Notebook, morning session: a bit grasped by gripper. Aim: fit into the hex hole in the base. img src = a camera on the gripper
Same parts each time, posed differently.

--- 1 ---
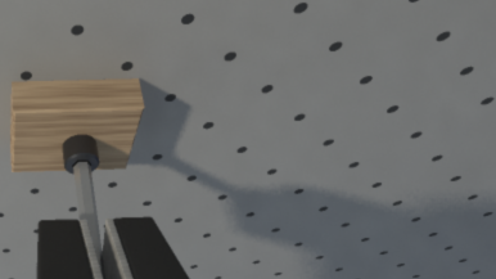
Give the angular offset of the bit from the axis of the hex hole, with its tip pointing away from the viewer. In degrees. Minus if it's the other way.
0

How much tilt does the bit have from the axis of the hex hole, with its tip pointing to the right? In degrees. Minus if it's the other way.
0

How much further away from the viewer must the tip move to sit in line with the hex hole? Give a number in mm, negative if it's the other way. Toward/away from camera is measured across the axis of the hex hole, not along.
0.0

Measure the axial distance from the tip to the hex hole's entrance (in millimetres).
0.1 mm

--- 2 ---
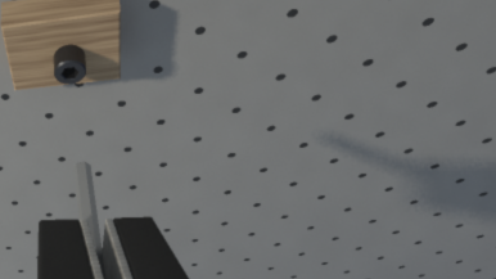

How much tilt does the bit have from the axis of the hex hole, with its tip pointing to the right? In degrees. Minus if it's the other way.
-3

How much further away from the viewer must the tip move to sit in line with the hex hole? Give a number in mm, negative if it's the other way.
-1.3

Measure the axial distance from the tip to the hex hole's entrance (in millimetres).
28.1 mm
